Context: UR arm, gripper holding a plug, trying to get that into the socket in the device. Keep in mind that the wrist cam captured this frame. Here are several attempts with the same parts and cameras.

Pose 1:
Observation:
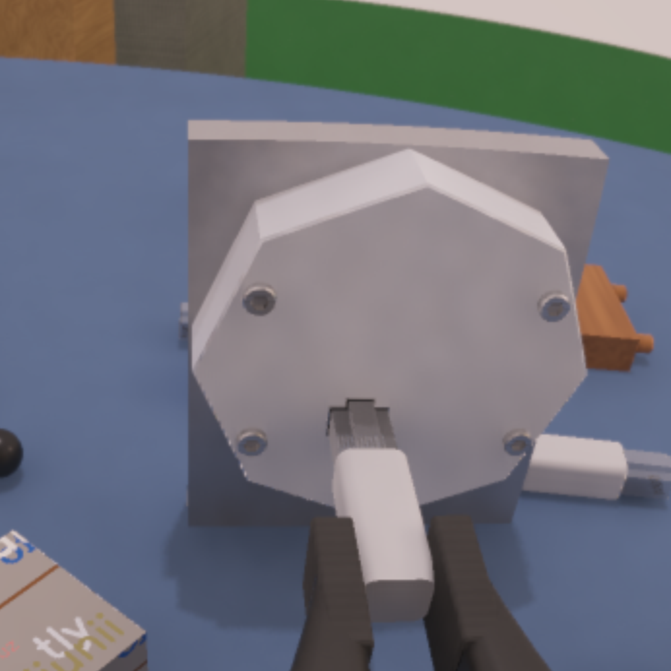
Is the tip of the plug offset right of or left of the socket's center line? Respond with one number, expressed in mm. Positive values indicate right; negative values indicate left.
0.0

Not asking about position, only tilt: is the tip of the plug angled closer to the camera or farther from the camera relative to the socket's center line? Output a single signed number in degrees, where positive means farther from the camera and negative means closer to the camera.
0
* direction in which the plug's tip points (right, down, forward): [0.00, -0.64, 0.77]

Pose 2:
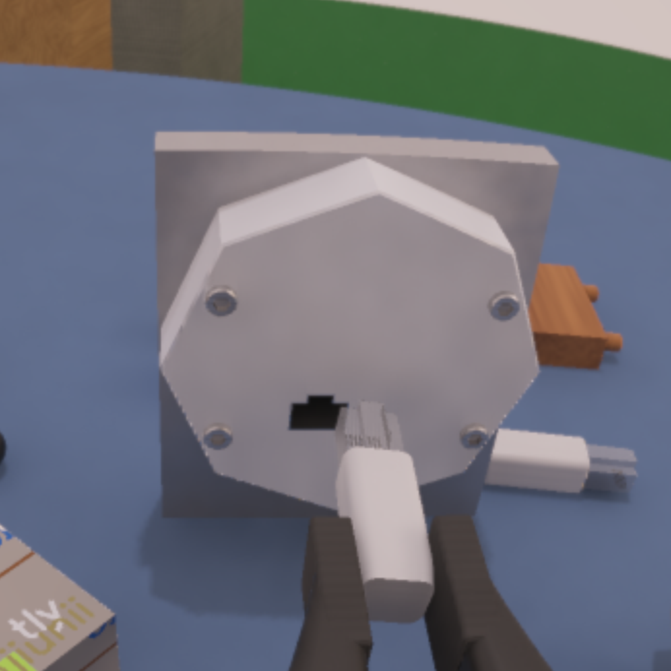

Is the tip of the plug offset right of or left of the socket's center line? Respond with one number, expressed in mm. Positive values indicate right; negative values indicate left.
9.4

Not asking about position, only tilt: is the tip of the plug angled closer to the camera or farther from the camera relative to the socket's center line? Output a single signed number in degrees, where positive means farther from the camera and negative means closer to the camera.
1
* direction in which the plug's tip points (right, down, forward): [0.04, -0.64, 0.77]

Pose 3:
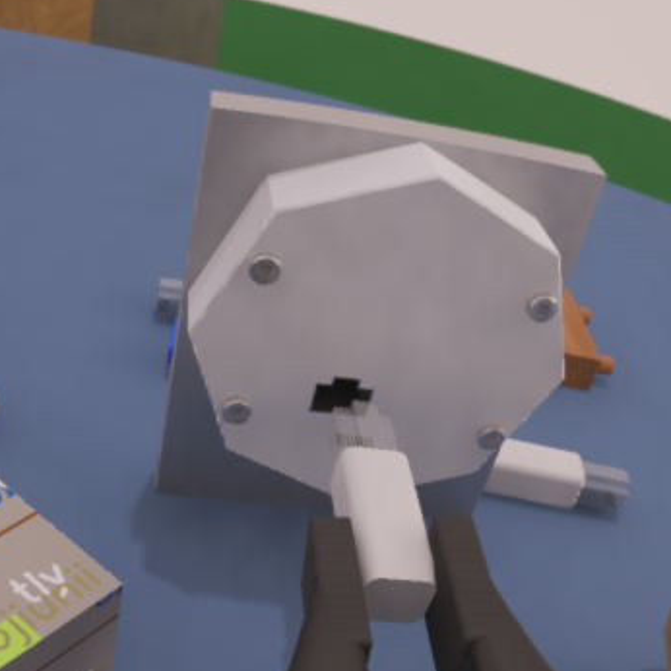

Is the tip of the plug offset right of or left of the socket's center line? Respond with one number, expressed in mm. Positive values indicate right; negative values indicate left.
2.4

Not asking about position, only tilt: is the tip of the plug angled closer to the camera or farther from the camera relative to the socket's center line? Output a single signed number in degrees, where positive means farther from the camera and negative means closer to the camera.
0
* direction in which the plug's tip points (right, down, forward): [0.00, -0.64, 0.77]

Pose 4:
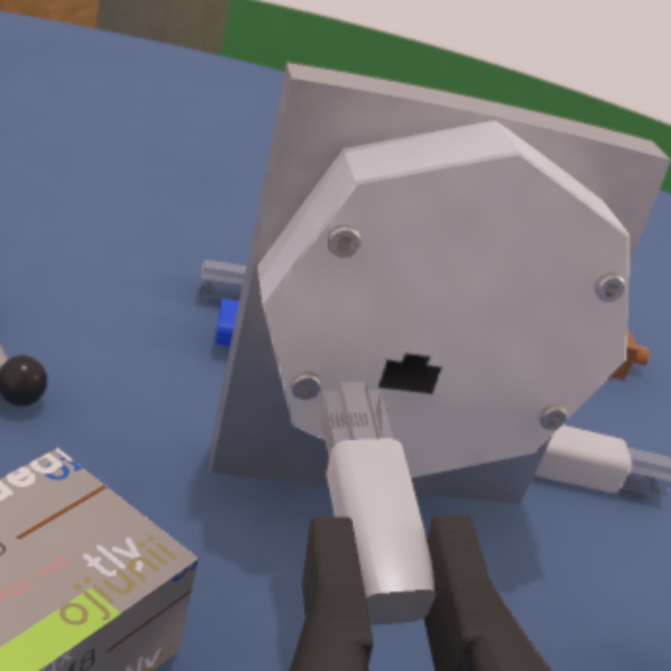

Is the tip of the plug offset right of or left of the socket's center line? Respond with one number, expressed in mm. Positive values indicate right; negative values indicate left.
-13.2

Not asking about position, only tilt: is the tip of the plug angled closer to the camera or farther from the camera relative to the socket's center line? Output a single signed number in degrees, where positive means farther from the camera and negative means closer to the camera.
-10
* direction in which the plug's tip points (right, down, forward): [-0.06, -0.76, 0.65]
